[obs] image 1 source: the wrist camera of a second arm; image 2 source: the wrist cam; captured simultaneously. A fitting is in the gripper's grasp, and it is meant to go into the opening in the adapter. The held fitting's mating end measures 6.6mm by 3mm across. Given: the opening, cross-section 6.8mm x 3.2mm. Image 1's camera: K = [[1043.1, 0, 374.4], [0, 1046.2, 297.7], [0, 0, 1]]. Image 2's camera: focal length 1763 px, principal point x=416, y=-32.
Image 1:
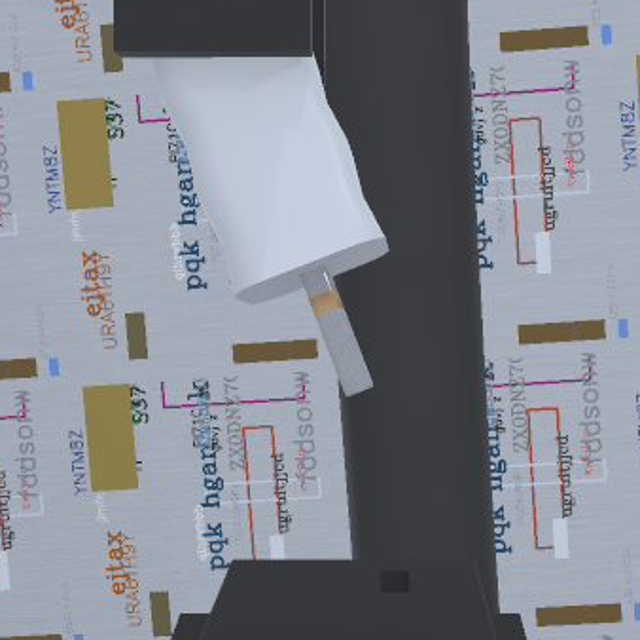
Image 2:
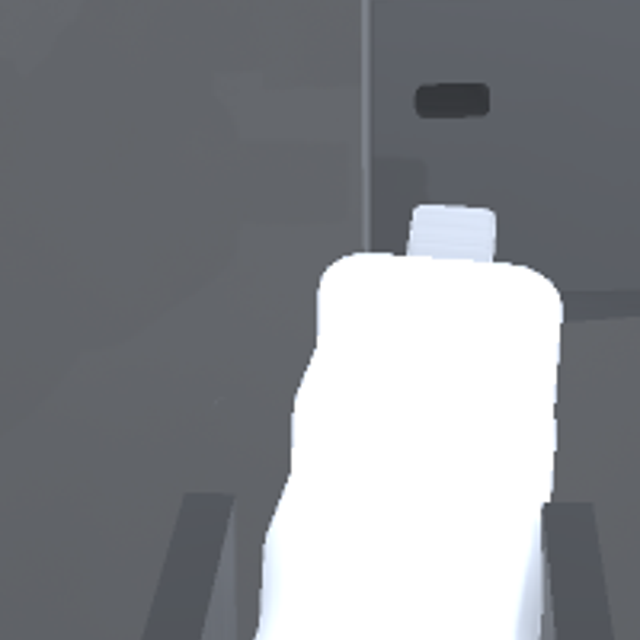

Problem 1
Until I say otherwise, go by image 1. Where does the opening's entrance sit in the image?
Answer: x=394, y=581
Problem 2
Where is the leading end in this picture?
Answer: x=360, y=391
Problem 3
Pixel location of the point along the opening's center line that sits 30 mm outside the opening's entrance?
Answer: x=395, y=308
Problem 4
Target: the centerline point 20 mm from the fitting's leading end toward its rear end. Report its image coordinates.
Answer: x=295, y=222
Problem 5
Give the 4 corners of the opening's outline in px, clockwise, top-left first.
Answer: x=379, y=570, x=408, y=570, x=410, y=592, x=380, y=592
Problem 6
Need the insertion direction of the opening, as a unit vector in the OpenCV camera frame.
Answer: [0.00, 1.00, 0.09]
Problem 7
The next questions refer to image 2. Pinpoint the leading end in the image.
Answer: x=454, y=220
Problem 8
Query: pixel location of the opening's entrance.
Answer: x=452, y=100
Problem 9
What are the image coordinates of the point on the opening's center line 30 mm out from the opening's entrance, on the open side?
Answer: x=490, y=214
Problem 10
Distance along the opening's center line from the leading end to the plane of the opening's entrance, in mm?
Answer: 20.7 mm
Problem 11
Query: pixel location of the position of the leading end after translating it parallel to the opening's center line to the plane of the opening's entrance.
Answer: x=433, y=141
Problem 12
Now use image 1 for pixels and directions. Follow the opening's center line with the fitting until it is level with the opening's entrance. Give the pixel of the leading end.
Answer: x=360, y=575
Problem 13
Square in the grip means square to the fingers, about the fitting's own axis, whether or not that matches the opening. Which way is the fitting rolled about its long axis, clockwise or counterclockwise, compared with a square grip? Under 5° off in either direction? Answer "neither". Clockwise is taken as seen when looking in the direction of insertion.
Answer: neither
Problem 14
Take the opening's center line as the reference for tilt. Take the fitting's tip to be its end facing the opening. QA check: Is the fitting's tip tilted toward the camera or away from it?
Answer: The tip is tilted 10° toward the camera.
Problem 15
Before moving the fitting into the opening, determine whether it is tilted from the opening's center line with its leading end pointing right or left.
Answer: Right
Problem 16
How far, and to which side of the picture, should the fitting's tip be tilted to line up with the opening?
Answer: 21° to the left
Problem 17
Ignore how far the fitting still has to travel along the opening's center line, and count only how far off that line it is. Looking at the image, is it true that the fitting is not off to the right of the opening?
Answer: Yes
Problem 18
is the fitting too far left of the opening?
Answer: yes
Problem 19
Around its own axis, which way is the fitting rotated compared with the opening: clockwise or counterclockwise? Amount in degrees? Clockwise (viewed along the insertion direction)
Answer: 1° clockwise
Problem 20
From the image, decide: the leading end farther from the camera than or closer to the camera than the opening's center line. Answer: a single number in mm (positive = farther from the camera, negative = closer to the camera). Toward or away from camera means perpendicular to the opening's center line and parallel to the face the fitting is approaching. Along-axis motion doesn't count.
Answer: 1.7
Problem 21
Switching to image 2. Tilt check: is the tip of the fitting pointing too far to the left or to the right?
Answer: right
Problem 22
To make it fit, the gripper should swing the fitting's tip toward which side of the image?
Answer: Left
